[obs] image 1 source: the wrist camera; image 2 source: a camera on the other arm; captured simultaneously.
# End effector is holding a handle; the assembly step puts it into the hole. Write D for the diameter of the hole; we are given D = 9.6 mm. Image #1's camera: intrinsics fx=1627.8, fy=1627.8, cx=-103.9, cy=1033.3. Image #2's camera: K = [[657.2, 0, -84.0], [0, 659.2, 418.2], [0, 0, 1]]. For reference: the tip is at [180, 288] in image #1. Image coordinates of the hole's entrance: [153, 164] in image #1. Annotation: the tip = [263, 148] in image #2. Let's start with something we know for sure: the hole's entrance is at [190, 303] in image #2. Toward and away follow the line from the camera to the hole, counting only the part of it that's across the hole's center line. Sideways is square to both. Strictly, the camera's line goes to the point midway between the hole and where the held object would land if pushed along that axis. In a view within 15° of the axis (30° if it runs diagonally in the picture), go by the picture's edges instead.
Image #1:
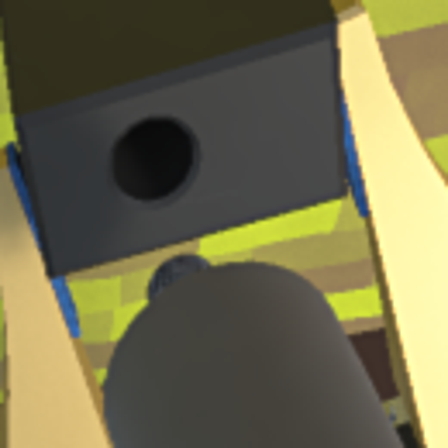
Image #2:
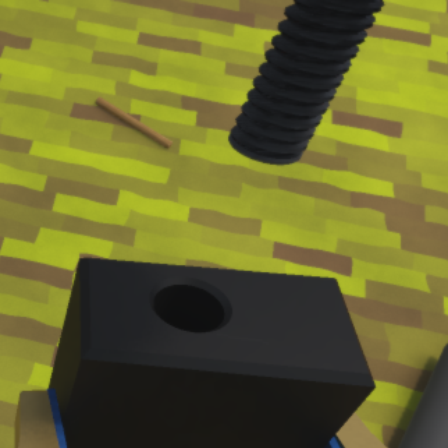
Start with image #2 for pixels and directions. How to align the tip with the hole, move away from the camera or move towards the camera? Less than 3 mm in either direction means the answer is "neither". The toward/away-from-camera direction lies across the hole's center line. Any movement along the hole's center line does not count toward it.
neither
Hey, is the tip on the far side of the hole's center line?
No
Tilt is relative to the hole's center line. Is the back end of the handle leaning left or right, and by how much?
Right, 2°
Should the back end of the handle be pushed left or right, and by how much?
Left, 2°
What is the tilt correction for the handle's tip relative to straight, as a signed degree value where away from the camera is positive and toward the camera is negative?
+6°
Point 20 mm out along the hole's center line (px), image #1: [175, 256]
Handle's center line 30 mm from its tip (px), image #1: [241, 426]
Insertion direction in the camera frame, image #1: [-0.03, -0.82, 0.58]
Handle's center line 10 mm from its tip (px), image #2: [313, 47]
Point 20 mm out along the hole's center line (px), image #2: [247, 172]
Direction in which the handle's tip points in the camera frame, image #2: [-0.08, 0.66, 0.75]
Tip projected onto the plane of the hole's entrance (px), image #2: [191, 311]
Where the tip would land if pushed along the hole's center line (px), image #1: [154, 176]
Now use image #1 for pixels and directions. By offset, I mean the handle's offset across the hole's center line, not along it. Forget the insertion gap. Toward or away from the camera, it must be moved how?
Toward the camera
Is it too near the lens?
No
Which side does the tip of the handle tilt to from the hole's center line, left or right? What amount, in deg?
Left, 5°
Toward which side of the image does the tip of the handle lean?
Left
